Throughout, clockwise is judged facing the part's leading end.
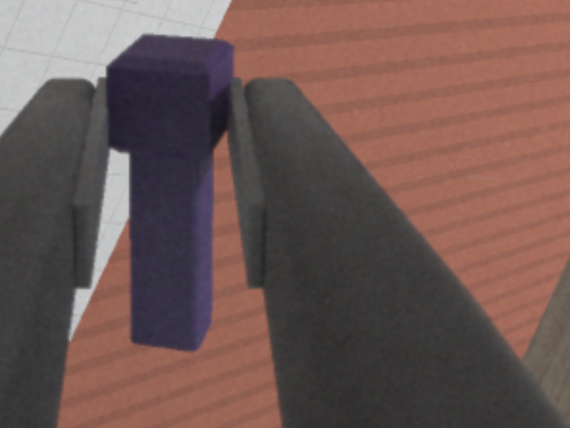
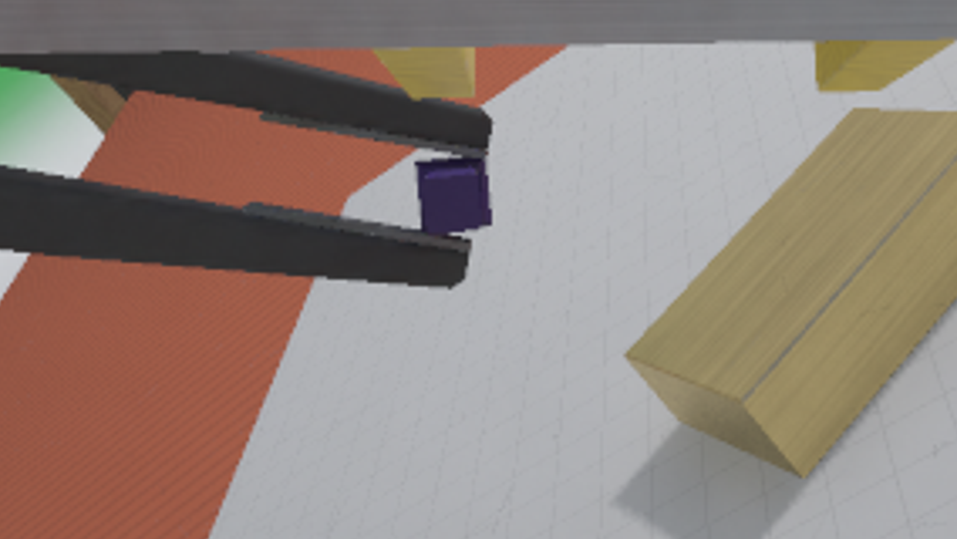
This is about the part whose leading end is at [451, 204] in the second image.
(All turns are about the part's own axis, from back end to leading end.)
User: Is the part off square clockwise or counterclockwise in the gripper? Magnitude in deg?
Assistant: Counterclockwise, 16°
